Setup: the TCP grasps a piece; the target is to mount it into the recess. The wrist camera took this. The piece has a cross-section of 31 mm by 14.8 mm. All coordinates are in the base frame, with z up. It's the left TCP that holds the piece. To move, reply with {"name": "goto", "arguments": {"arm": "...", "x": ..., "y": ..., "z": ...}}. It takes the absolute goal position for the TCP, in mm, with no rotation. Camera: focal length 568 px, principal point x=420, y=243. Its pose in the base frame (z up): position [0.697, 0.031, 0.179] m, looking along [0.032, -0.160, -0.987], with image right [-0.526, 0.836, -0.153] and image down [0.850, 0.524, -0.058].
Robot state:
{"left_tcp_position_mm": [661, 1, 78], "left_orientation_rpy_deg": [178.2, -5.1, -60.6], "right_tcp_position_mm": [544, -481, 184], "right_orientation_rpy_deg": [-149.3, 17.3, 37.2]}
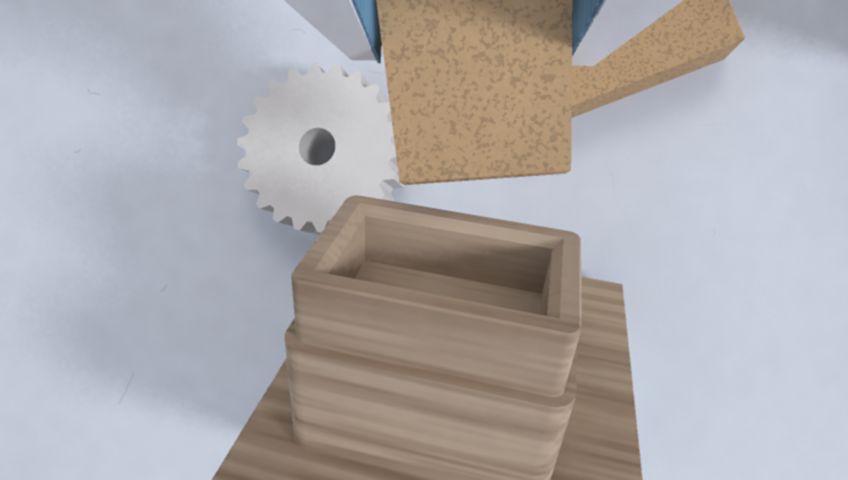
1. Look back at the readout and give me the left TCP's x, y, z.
[661, 1, 78]
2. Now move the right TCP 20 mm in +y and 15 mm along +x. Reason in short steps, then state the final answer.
Now at [544, -481, 184]
Move by [15, 20, 0]
x: 544 + 15 = 559
y: -481 + 20 = -461
z: 184 + 0 = 184
Answer: {"name": "goto", "arguments": {"arm": "right", "x": 559, "y": -461, "z": 184}}
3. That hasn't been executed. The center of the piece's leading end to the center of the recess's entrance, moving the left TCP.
{"name": "goto", "arguments": {"arm": "left", "x": 678, "y": 5, "z": 88}}
